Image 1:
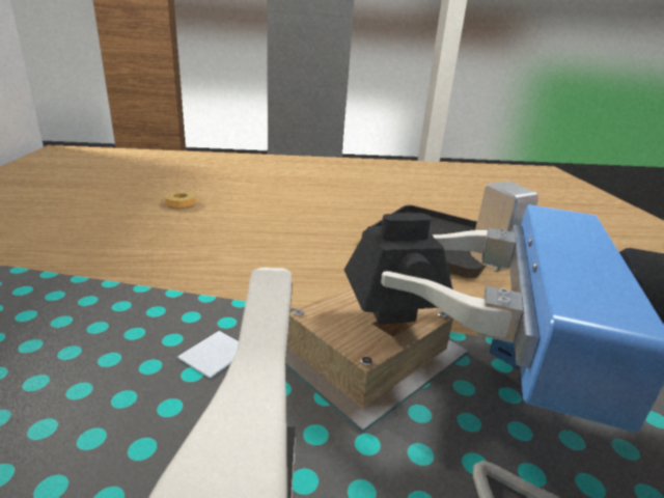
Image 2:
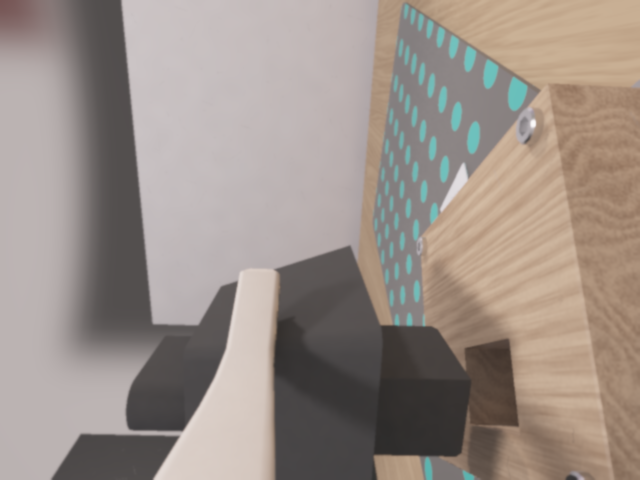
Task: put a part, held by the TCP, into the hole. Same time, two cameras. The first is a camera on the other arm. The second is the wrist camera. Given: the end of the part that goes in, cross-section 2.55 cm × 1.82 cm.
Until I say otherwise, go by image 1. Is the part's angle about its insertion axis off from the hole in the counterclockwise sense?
No.

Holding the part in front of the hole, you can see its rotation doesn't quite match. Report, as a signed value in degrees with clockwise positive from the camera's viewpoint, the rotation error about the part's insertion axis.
+31.7 degrees

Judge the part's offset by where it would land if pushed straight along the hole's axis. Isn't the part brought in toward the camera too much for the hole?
Yes

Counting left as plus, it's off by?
2.2 mm

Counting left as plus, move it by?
-2.2 mm

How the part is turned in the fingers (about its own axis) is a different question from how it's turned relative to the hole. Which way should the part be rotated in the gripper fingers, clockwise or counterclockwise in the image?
Clockwise

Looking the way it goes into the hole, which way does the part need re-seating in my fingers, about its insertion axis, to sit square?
Clockwise
